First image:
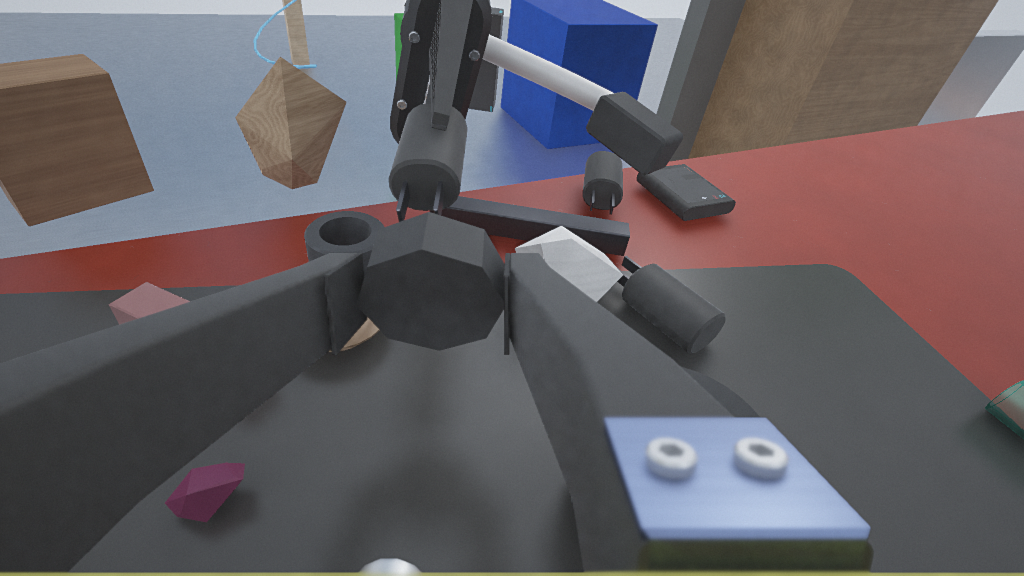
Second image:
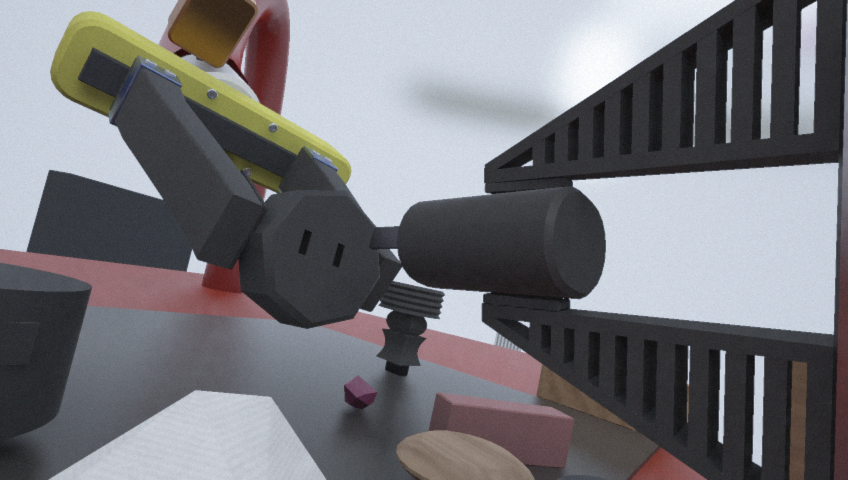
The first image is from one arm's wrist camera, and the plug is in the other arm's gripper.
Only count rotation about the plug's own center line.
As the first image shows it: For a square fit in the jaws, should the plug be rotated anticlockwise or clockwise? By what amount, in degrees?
19° clockwise
